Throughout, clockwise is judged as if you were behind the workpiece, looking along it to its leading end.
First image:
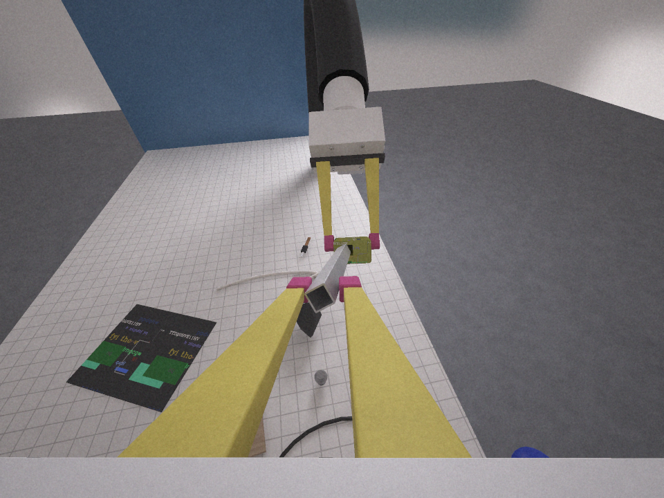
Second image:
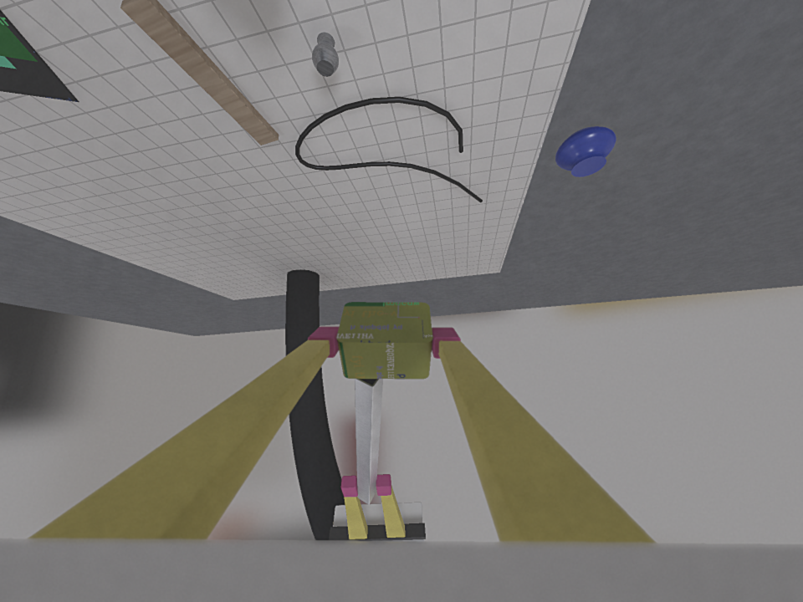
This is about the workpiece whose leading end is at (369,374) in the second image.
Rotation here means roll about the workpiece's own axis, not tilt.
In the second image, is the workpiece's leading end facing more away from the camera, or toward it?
toward
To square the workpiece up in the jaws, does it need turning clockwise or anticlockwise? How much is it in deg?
clockwise, 29°
